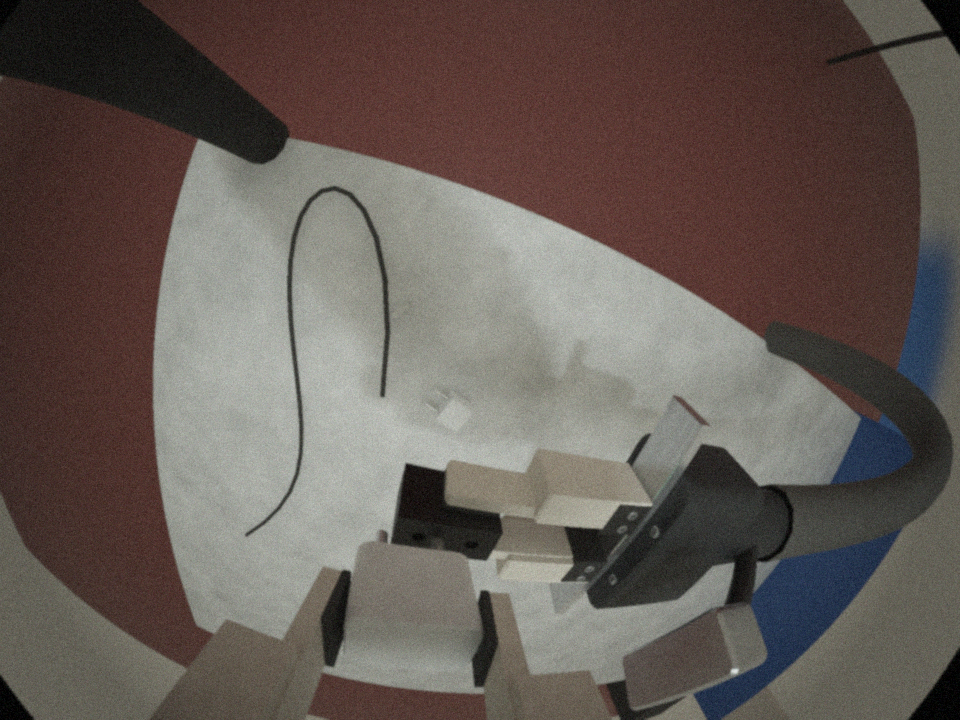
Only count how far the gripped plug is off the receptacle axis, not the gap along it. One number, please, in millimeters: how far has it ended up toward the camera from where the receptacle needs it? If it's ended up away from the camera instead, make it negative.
+4.0 mm
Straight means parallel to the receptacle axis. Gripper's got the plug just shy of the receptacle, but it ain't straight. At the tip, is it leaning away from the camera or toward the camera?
Away
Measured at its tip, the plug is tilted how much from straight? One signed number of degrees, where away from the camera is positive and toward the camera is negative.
+11°
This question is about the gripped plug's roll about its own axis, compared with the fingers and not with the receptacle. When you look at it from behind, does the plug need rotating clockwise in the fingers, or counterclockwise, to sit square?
counterclockwise
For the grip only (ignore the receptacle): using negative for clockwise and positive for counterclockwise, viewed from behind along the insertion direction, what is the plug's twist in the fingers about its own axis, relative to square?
-5°
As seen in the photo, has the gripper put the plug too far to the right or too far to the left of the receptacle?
It has put it too far to the left.
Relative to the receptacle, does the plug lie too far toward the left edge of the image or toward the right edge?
It lies too far toward the left edge.
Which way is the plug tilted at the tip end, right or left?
Left
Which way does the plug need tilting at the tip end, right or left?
Right
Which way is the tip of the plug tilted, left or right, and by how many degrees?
Left, 4 degrees
